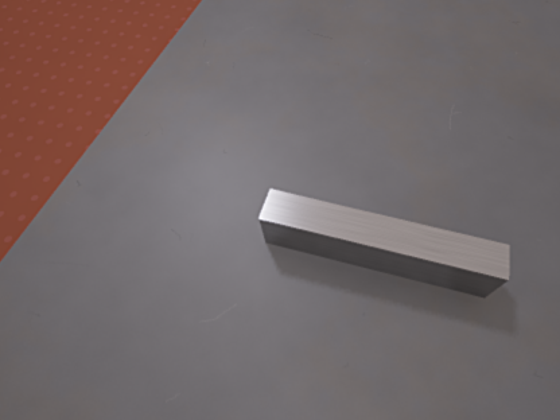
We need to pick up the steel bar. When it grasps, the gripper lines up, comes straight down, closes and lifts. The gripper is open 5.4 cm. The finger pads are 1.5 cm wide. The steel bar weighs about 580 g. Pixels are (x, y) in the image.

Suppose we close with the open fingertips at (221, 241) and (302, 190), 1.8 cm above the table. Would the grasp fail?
Yes.
